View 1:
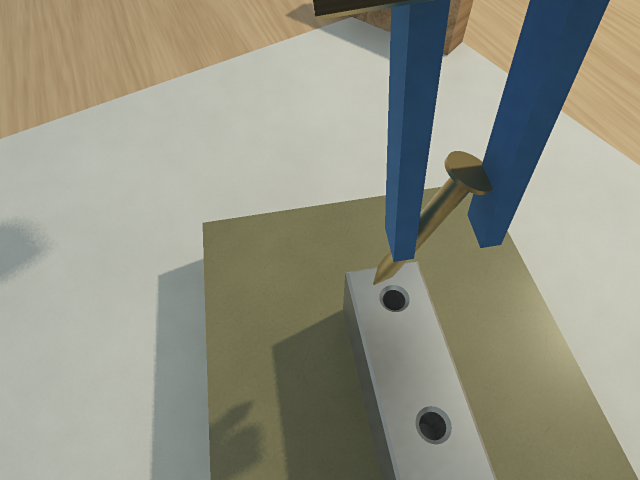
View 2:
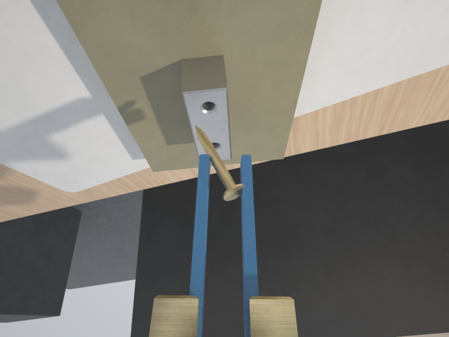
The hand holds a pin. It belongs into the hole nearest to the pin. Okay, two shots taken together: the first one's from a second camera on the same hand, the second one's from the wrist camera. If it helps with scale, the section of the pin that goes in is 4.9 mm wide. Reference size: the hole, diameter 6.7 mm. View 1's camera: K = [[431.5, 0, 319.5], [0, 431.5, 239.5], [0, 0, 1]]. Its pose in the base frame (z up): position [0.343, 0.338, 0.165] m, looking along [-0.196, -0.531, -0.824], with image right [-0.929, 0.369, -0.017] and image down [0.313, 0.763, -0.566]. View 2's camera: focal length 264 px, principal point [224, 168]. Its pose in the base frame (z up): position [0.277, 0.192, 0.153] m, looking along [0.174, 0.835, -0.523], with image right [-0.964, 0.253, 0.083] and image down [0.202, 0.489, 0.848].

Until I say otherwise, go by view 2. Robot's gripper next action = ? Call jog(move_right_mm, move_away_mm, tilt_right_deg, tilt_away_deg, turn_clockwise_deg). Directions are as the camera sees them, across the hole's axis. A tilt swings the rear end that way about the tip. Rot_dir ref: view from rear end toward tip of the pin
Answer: jog(7.2, -0.9, -21, 2, 0)
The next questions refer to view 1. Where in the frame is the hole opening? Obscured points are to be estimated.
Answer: [394, 298]
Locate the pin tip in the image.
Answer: [374, 284]
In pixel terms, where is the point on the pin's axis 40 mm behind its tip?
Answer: [461, 182]
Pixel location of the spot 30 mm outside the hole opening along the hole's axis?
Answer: [410, 240]
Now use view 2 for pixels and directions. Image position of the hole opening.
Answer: [208, 107]
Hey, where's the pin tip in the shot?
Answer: [195, 125]
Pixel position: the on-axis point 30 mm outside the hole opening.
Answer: [211, 153]
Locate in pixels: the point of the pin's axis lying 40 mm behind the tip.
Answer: [231, 187]
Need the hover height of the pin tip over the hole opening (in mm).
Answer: 11.5 mm
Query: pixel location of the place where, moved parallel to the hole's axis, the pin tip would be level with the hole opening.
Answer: [195, 109]
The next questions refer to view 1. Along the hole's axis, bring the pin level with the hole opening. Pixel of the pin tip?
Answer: [370, 303]
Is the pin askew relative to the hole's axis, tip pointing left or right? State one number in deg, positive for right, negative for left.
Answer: -19.2
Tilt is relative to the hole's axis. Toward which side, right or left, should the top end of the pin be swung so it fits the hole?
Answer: left
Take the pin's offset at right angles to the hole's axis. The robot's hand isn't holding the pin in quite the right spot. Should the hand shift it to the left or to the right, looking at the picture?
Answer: It should shift it to the right.
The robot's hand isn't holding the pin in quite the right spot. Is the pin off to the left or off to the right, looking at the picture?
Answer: It's off to the left.
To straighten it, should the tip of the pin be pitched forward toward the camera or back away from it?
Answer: The tip should be pitched back away from the camera.
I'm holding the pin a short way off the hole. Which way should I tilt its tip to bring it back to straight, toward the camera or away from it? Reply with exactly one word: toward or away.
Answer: away
